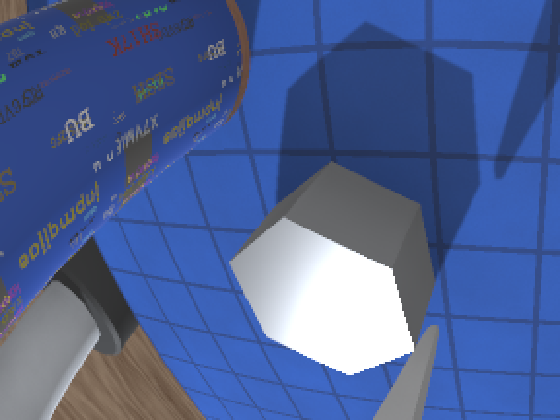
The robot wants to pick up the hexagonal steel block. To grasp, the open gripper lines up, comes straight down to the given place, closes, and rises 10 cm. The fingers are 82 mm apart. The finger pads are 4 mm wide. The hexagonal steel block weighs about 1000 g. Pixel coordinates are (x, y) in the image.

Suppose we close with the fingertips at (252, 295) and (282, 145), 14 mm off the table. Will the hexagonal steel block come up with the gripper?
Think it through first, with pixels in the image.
Way in: clear.
The fingers overlap it by 23 mm from their tips.
They meet a corner or a slope.
That's too steep for friction to hold.
Answer: No
